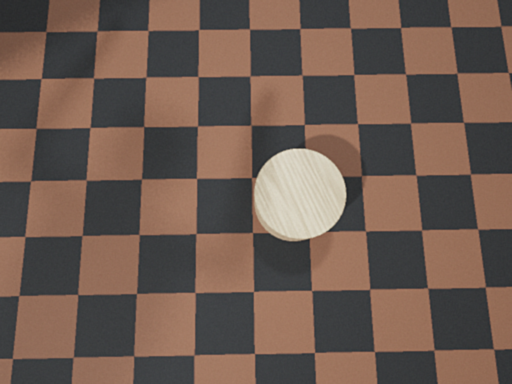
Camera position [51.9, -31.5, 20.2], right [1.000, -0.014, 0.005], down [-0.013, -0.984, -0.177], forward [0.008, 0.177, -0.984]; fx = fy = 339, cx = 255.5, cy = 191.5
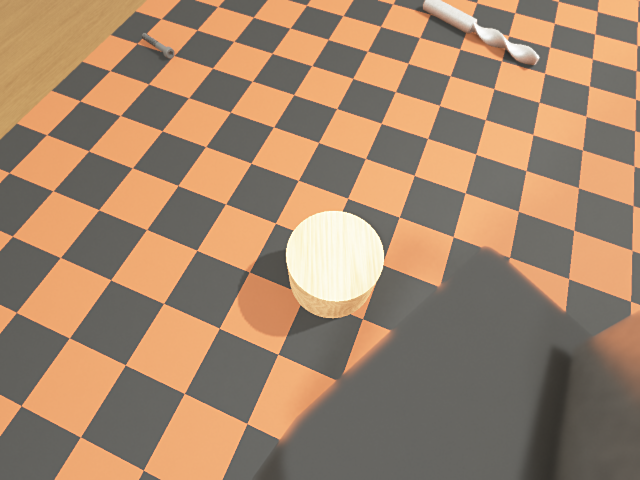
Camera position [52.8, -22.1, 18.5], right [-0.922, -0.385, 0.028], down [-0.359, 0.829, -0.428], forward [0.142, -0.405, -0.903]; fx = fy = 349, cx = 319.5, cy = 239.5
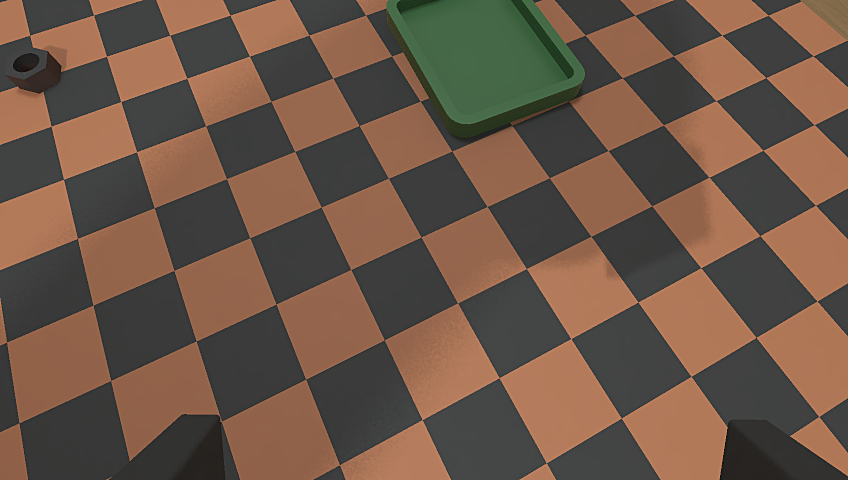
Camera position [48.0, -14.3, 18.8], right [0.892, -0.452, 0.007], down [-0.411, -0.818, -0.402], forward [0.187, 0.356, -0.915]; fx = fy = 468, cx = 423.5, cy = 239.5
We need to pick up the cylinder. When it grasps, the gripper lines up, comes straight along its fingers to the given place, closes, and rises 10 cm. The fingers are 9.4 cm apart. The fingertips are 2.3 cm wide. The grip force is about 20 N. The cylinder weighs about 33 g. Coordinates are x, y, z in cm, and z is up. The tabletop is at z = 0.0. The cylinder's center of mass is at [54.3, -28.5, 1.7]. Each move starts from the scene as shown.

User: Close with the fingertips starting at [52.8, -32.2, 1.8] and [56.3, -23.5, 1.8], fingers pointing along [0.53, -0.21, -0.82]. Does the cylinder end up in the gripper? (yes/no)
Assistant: yes

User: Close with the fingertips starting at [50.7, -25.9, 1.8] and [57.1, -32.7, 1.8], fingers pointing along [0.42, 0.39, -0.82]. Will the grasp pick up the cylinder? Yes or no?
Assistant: Yes

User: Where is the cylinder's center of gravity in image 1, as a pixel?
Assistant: [296, 197]

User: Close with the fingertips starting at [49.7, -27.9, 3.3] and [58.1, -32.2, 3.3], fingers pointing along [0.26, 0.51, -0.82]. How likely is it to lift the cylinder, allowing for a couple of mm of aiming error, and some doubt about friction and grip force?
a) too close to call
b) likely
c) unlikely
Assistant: c

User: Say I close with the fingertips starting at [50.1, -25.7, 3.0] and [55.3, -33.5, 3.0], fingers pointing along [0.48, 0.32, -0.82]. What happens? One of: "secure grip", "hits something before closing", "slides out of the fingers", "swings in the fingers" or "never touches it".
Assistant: slides out of the fingers

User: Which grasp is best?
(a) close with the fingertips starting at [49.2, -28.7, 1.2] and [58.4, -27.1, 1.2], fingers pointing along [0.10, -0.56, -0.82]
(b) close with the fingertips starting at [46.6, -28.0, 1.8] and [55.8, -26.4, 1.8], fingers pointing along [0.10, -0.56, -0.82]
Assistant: (a)
